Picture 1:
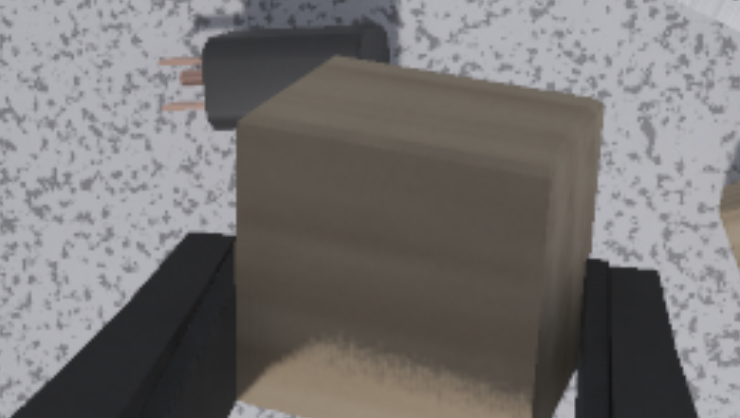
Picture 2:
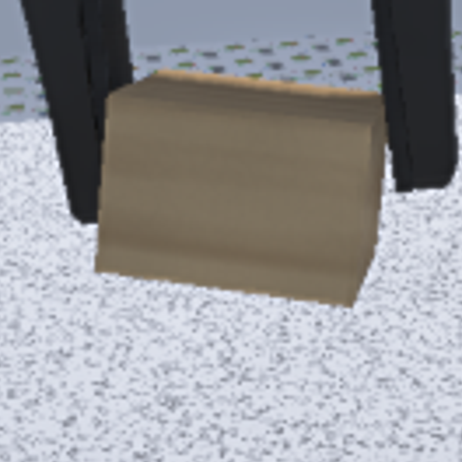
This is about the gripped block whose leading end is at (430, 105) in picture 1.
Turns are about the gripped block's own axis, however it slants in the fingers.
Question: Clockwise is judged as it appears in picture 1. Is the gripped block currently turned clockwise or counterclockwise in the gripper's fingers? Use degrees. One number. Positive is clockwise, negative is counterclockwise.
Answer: 13
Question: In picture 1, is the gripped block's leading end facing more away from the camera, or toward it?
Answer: toward
